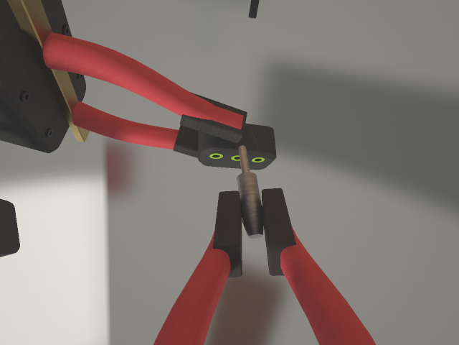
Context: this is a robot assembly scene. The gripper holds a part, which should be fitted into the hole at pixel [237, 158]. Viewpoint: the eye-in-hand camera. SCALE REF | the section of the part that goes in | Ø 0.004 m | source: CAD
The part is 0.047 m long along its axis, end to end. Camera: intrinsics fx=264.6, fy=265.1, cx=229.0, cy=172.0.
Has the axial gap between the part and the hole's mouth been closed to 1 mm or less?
yes
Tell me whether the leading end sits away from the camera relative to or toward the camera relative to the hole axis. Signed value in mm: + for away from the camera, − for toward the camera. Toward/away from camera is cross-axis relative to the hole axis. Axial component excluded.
-15
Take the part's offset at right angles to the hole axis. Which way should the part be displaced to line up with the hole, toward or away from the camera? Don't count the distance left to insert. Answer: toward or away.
away
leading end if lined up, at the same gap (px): (237, 158)
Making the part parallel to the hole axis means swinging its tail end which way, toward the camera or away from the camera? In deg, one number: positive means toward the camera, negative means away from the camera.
-11
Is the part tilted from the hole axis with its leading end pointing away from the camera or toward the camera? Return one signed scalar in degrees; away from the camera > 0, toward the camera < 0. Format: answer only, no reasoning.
11
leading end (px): (242, 147)
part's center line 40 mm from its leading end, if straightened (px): (246, 225)
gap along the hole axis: 0 mm
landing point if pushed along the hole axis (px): (241, 146)
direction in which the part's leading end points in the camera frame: [-0.10, -0.85, 0.51]
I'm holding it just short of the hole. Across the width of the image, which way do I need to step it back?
To the left.
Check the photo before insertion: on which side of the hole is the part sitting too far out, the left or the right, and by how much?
The right, 3 mm
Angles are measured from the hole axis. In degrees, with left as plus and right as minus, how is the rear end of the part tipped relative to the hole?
-4°
